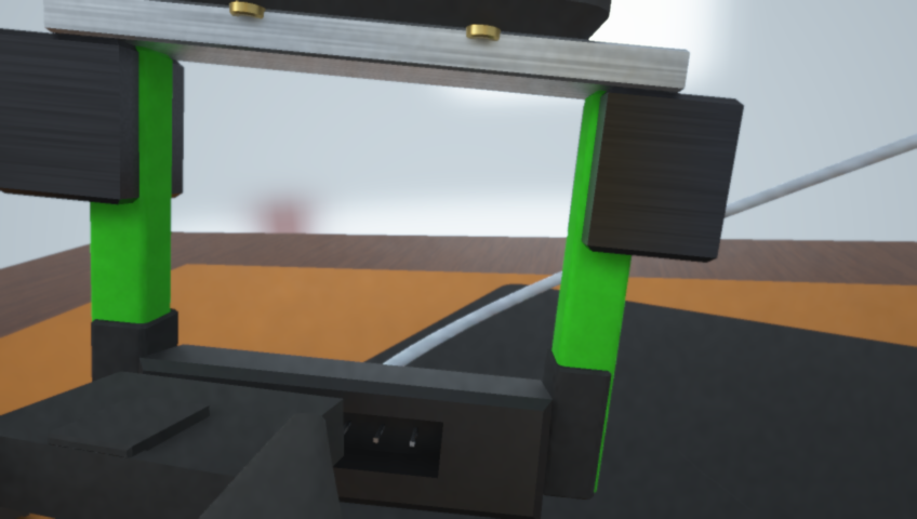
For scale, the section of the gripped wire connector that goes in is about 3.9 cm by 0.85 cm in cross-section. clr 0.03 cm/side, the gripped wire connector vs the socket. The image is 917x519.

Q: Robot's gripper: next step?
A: Swing the gripped wire connector's rear end 15° right and 6° up in the image, pivoting on its leading end. Twist it 4° clockwise, as seen from its rear end. Shift the gripped wire connector 13 mm right and 6 mm down in the image. Then push it straight in.
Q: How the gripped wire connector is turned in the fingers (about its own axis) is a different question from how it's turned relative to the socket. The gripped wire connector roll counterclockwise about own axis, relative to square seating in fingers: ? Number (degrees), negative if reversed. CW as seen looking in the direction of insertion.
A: 0
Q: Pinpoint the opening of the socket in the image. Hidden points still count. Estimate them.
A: x=318, y=437
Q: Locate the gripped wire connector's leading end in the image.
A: x=227, y=410
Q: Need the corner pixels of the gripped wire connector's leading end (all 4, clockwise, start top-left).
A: x=122, y=370, x=344, y=398, x=344, y=454, x=125, y=421
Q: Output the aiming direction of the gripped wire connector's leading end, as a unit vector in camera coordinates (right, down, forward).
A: [0.26, -0.12, 0.96]
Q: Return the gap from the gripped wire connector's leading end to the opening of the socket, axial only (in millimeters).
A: 5
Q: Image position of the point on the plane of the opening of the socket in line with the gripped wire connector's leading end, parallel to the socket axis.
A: x=241, y=401
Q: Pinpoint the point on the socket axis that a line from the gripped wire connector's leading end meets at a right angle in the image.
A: x=309, y=449
